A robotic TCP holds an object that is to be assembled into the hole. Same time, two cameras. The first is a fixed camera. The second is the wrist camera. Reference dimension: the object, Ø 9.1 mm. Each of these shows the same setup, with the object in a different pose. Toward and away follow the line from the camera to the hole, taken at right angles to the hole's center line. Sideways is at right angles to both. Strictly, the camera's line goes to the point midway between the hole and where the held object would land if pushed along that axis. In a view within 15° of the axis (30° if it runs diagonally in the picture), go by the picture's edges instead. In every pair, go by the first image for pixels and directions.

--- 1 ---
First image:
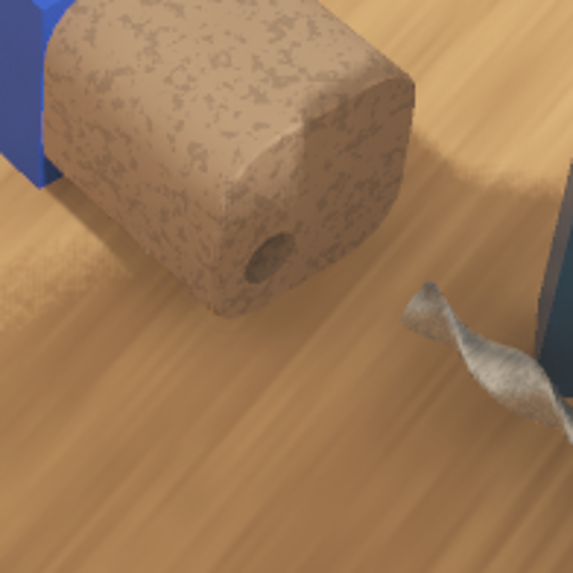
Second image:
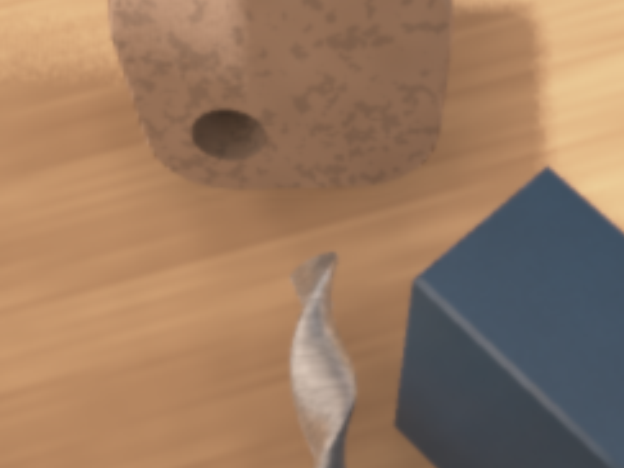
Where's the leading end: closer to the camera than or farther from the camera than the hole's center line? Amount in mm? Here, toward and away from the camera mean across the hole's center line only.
farther, 6.1 mm
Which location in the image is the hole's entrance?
[269, 258]
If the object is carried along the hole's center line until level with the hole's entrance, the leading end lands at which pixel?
[324, 222]
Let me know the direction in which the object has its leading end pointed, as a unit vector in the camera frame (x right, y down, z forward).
[-0.64, -0.57, 0.52]

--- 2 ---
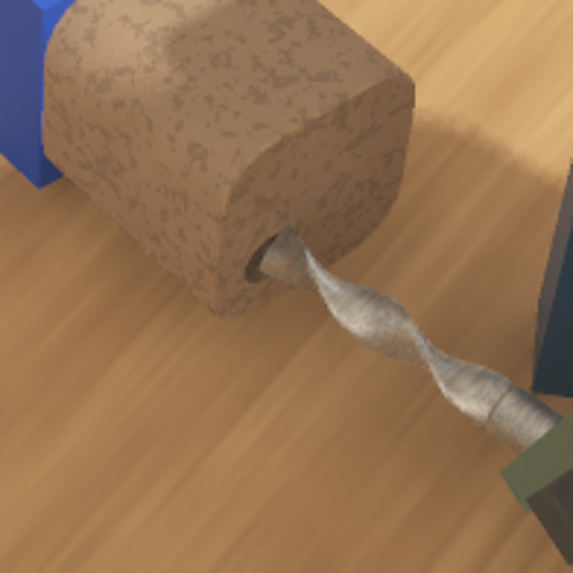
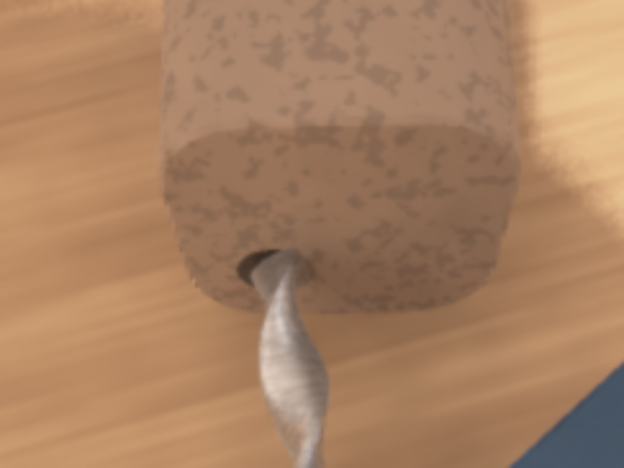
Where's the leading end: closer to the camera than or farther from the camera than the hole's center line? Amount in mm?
closer, 2.5 mm
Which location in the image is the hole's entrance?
[269, 258]
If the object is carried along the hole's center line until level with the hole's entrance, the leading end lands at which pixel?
[271, 245]
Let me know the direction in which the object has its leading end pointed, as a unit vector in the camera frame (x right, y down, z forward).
[-0.71, -0.54, 0.45]

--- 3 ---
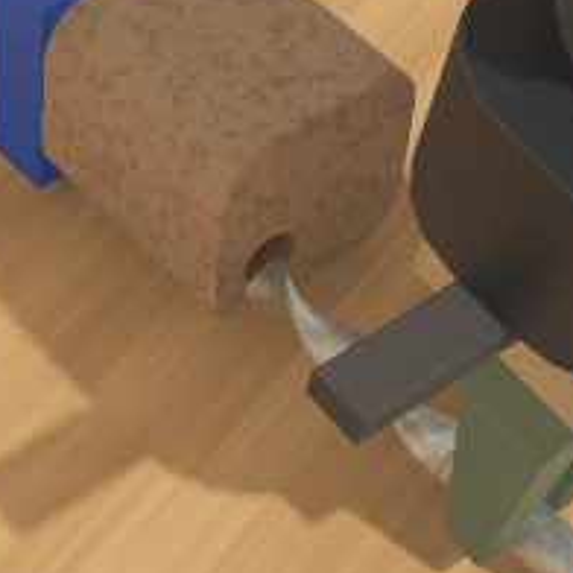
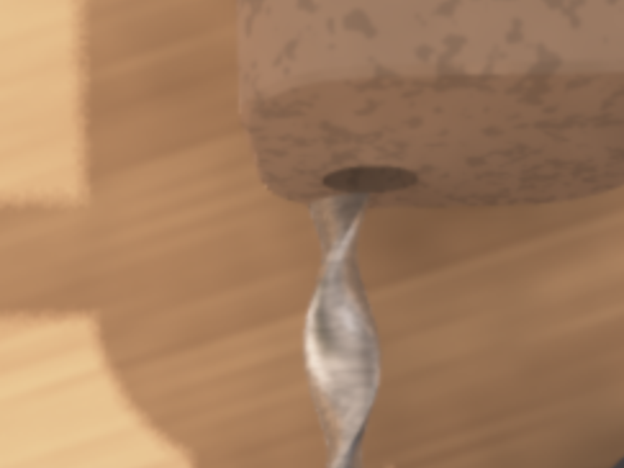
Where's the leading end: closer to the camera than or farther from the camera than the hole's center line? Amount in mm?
closer, 1.8 mm
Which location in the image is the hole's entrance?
[269, 258]
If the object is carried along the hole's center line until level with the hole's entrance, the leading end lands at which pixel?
[252, 268]
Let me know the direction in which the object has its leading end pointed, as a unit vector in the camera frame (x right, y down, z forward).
[-0.60, -0.61, 0.52]

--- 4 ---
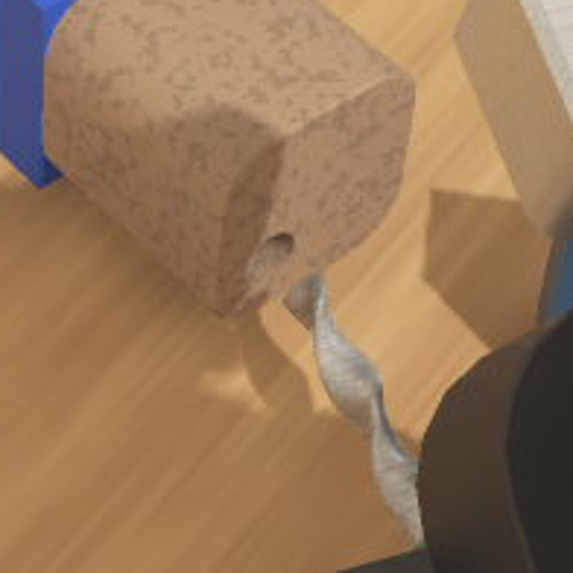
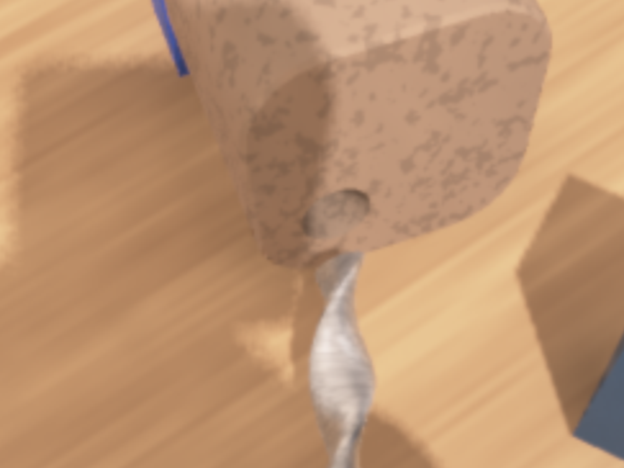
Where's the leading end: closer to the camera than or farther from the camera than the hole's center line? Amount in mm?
closer, 6.8 mm
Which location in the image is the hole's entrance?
[269, 258]
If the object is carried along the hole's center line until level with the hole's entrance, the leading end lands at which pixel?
[255, 245]
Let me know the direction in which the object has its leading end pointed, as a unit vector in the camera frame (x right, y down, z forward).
[-0.31, -0.73, 0.61]

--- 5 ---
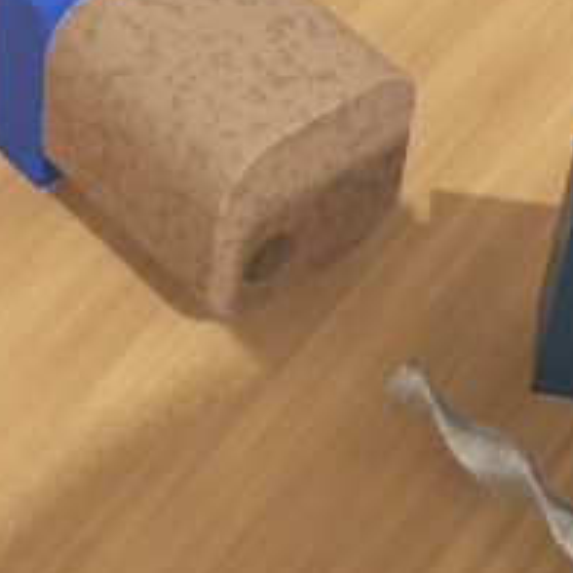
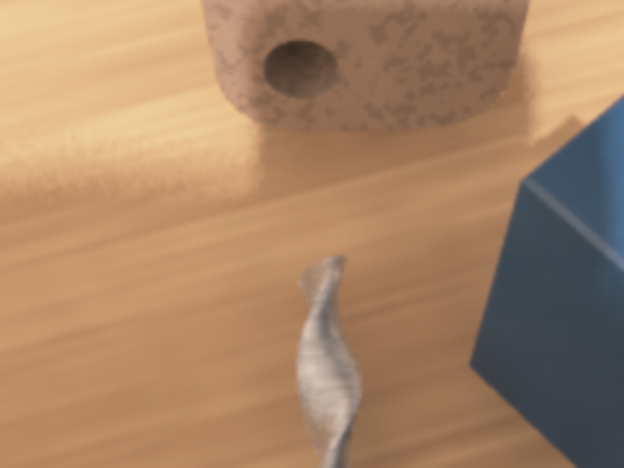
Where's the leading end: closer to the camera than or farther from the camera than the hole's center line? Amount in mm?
farther, 5.5 mm
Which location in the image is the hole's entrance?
[269, 258]
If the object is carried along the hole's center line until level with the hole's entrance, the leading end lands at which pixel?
[277, 271]
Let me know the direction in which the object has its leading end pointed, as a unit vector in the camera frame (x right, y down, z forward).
[-0.63, -0.58, 0.52]

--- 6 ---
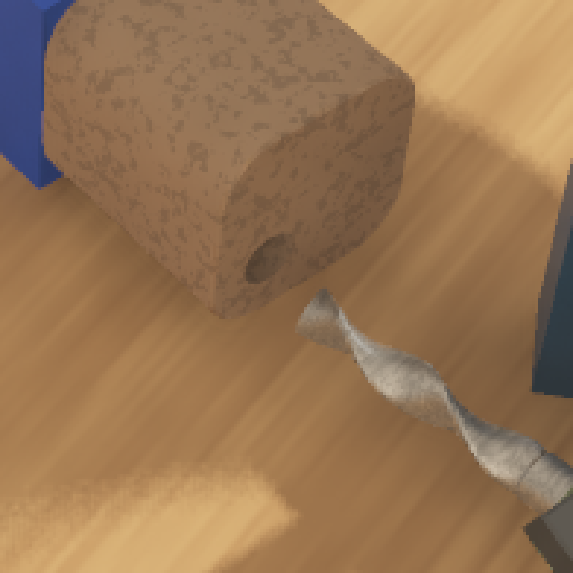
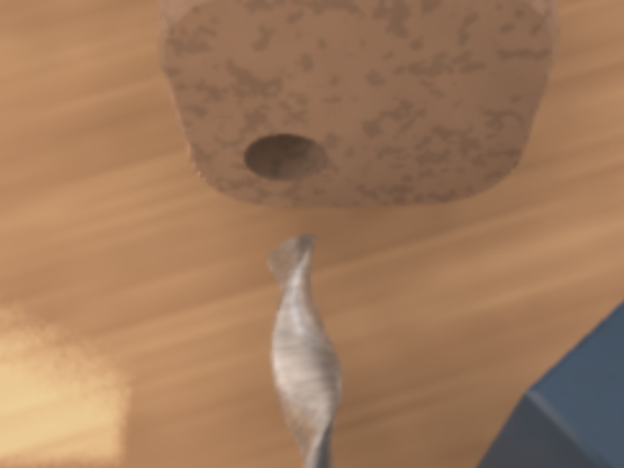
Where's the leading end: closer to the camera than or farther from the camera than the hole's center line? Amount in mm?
farther, 3.5 mm
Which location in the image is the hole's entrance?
[269, 258]
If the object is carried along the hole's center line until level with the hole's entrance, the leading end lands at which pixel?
[268, 272]
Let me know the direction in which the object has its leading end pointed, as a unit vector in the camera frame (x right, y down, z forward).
[-0.68, -0.54, 0.50]
